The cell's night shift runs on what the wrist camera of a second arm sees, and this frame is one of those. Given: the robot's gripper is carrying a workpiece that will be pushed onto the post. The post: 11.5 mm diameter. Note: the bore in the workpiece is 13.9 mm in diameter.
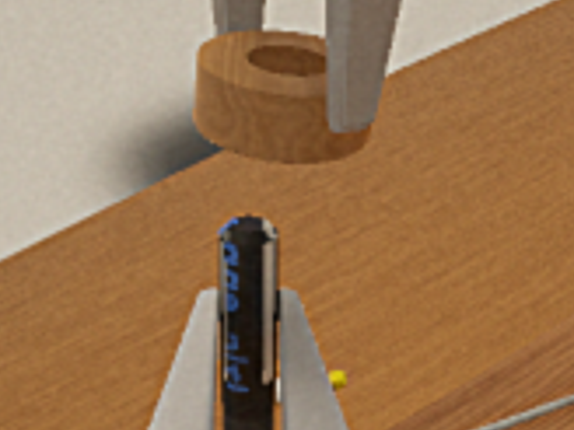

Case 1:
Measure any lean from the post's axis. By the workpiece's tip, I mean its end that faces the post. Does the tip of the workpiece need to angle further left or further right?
Further right
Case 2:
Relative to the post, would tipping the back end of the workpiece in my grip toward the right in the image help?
No
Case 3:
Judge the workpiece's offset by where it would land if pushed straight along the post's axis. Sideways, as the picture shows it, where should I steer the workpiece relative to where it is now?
Further left
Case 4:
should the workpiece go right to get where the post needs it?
no
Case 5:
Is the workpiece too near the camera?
Yes
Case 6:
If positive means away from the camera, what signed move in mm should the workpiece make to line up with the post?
+7.6 mm
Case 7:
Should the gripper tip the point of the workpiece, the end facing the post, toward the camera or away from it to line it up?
Toward the camera
